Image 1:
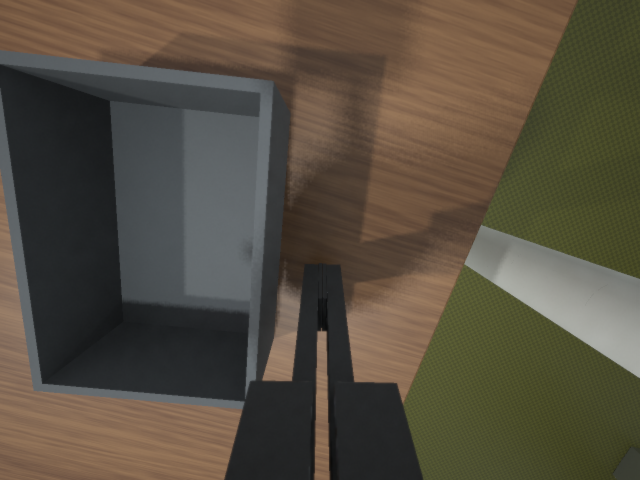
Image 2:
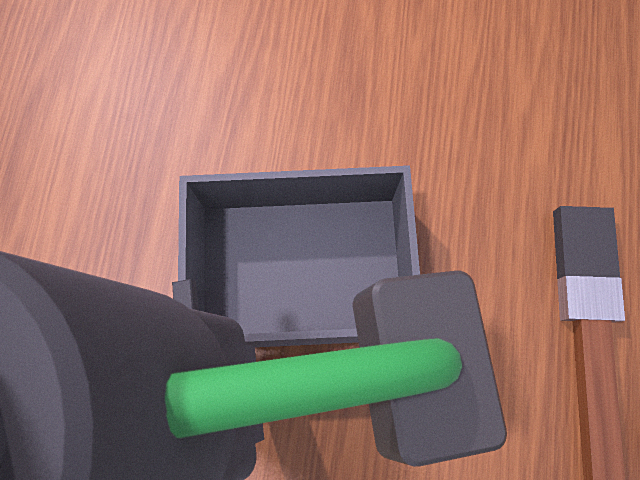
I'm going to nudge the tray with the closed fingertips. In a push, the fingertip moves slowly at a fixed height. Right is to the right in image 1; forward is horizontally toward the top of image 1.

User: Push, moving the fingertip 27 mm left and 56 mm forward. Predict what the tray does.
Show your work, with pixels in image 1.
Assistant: The push goes from (322, 278) to (268, 173).
In image 1, it goes mostly up.
The center of mass is at (180, 236). Projected to the push's height, it's at (190, 231).
The push's line passes right of the center of mass.
Pushing up, right of the center of mass, turns it counterclockwise.
Answer: It slides, and turns counterclockwise by about 15° (seen from above).

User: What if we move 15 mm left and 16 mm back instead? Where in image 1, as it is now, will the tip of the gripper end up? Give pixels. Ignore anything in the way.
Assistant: (295, 305)

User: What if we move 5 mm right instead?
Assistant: (331, 278)

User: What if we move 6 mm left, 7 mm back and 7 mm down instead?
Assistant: (311, 285)

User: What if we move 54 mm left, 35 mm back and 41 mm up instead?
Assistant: (198, 388)

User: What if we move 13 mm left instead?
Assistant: (298, 278)

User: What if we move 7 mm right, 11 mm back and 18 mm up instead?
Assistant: (336, 312)

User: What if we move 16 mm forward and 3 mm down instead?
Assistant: (322, 249)
